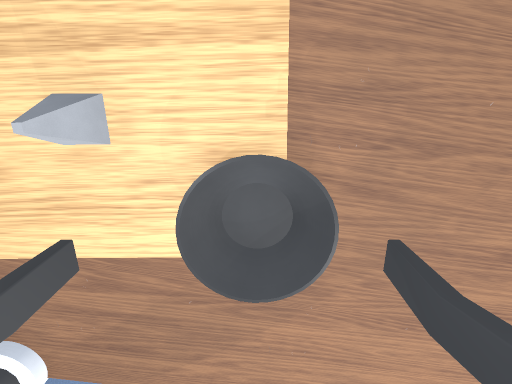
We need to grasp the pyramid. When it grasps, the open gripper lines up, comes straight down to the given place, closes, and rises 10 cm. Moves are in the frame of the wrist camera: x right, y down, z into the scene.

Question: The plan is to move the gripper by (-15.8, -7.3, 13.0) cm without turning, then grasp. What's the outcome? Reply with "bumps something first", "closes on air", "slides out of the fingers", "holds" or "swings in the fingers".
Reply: holds

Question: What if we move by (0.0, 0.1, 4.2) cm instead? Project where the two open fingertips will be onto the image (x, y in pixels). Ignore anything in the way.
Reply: (130, 239) and (346, 239)
